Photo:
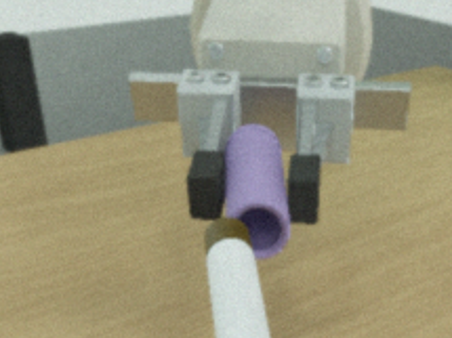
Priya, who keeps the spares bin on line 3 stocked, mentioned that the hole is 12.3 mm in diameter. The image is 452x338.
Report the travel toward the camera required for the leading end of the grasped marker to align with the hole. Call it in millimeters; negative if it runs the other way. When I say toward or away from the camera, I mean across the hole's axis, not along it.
1
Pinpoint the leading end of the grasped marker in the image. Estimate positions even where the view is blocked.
[226, 235]
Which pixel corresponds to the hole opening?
[258, 232]
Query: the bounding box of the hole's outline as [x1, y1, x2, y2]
[234, 210, 281, 252]
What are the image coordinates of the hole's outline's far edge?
[258, 252]
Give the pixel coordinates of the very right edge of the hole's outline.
[281, 231]
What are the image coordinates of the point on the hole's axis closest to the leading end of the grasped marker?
[258, 233]
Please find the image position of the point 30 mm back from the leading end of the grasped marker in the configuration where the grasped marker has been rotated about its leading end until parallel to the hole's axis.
[227, 304]
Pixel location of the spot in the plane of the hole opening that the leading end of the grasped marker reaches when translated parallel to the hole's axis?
[226, 234]
